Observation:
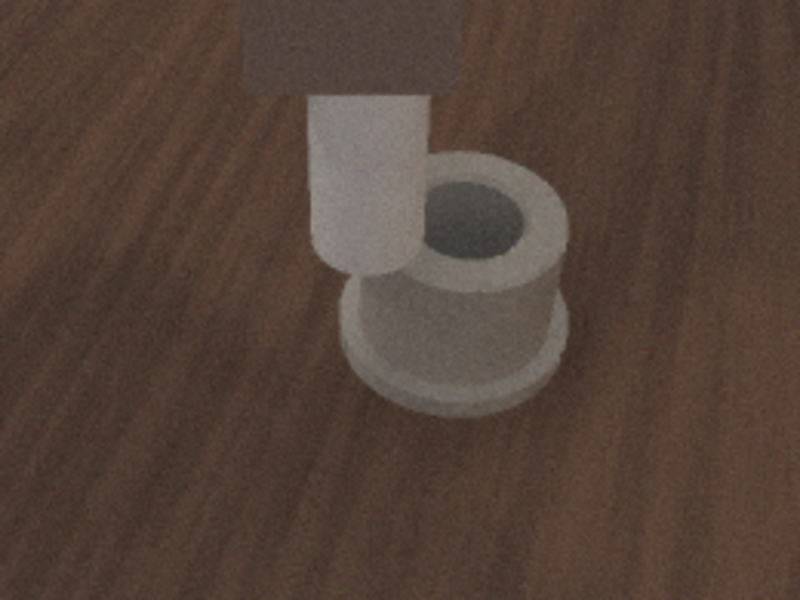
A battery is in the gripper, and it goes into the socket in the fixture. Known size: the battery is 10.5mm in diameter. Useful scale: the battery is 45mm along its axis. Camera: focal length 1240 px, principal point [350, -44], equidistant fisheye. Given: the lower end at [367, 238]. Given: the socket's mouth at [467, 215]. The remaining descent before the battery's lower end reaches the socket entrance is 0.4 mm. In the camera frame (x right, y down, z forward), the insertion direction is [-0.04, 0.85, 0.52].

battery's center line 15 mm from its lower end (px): [368, 115]
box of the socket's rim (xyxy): [410, 177, 524, 255]
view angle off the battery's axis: 45 degrees
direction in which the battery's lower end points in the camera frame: [0.00, 0.85, 0.53]
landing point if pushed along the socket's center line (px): [367, 241]
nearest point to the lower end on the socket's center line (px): [468, 212]
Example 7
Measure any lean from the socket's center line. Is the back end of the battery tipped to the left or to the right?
left
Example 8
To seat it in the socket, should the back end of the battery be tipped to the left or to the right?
right
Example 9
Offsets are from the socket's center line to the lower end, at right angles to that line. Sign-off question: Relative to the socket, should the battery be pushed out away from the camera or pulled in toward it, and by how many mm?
Out away from the camera, 5.0 mm
